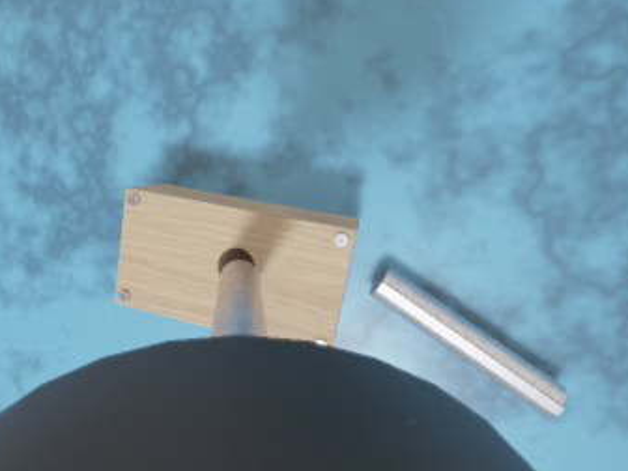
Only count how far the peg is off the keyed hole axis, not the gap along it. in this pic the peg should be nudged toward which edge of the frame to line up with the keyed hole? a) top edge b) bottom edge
a
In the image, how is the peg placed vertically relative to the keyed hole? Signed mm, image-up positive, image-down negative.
-3.2 mm
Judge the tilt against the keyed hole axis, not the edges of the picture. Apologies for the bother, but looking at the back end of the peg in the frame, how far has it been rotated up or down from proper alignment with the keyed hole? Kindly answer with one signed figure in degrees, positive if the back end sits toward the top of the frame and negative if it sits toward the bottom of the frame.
-2°
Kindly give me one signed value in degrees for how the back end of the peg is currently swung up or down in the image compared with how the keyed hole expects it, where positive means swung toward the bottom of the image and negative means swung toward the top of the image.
+2°
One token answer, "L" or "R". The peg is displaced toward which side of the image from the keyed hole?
R
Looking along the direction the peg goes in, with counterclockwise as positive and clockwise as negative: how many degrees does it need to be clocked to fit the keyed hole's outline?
-8°
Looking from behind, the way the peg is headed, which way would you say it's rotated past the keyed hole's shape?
Counterclockwise.
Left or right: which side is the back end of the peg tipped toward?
Right
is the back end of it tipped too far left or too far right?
right
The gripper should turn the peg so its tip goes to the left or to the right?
So the tip goes to the right.
